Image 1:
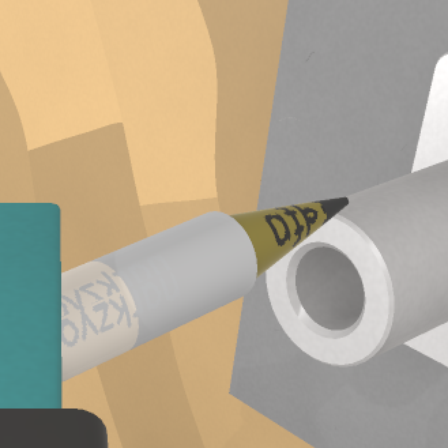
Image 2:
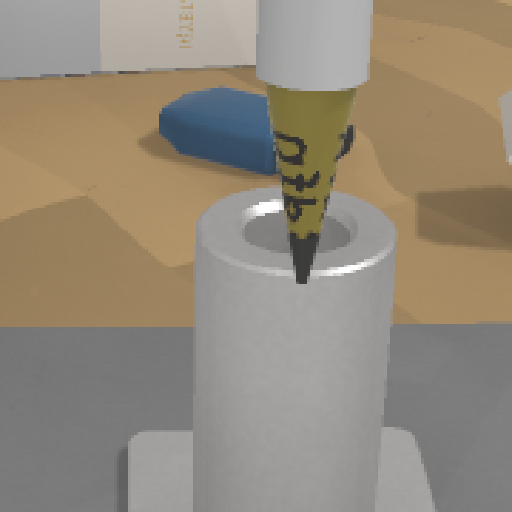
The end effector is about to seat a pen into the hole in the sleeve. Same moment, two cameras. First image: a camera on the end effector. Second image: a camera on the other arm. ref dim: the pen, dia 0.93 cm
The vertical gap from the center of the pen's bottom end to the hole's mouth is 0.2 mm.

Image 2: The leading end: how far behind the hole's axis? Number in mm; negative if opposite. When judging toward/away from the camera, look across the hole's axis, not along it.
-11.6
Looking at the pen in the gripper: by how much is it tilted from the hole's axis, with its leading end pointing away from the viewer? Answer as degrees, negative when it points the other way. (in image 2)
-4
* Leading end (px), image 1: (345, 201)
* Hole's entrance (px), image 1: (324, 290)
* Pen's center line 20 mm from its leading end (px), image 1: (215, 259)
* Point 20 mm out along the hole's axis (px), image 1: (201, 342)
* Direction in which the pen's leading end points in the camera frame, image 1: [0.78, -0.38, 0.49]
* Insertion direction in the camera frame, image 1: [0.78, -0.33, 0.54]
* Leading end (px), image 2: (301, 282)
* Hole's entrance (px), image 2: (296, 226)
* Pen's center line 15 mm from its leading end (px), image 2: (309, 118)
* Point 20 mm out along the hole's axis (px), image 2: (305, 22)
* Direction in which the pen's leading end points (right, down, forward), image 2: [-0.05, 0.92, 0.39]
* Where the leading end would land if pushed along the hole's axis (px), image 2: (301, 284)
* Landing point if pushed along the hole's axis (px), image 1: (346, 200)
